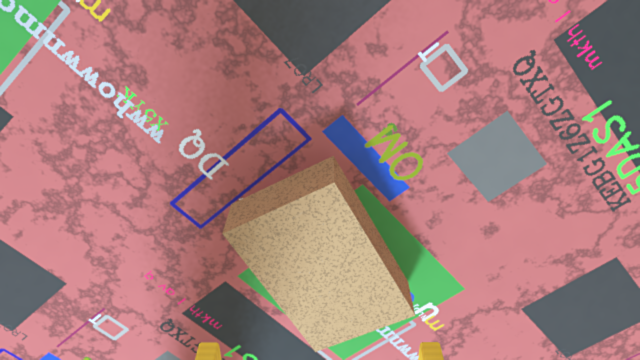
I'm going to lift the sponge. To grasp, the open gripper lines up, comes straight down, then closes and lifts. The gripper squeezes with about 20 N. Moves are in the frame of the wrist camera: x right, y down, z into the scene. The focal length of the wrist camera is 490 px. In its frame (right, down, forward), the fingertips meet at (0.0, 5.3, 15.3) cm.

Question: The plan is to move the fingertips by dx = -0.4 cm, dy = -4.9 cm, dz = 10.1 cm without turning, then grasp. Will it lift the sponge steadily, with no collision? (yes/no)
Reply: no
